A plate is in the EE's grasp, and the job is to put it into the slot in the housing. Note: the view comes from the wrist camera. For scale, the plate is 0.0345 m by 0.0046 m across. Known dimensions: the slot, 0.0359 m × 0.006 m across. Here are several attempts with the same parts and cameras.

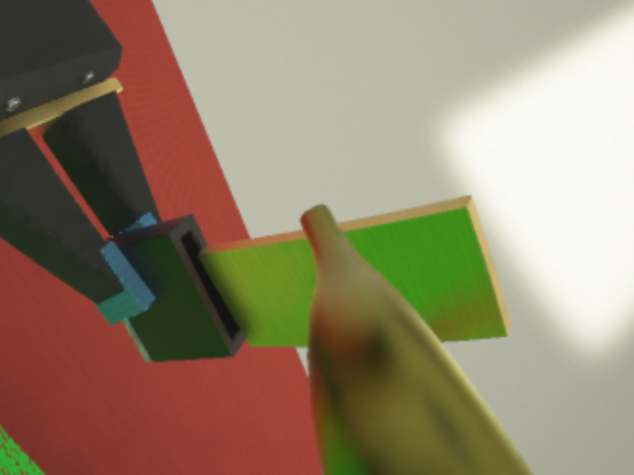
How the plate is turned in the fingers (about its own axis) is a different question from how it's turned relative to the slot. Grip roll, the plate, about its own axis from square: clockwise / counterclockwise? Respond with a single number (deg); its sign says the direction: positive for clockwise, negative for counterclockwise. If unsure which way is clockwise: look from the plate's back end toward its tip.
7
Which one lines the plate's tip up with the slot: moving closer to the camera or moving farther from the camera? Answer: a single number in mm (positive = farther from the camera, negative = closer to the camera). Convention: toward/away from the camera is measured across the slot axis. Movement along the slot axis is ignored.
-3.4
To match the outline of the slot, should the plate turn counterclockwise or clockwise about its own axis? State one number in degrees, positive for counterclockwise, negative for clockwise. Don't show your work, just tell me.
-3
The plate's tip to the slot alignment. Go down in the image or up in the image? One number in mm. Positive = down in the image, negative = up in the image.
-4.0
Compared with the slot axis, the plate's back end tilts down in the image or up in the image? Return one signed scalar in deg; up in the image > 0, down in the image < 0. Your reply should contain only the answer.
-4
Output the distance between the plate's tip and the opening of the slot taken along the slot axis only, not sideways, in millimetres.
2.6

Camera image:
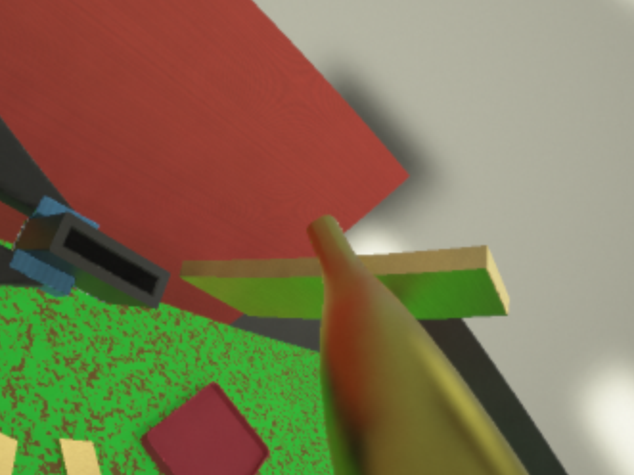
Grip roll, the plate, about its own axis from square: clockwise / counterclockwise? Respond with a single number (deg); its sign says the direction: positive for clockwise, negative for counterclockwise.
-27
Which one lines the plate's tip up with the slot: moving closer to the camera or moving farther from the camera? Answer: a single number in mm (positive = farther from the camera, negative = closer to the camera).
-17.1
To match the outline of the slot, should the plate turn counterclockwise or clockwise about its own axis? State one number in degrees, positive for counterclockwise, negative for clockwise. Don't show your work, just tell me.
-3
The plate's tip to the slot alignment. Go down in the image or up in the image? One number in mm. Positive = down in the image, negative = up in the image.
-8.0
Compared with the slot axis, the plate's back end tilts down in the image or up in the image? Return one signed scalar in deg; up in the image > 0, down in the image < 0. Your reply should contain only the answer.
-1
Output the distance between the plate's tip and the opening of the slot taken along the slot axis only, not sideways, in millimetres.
30.3
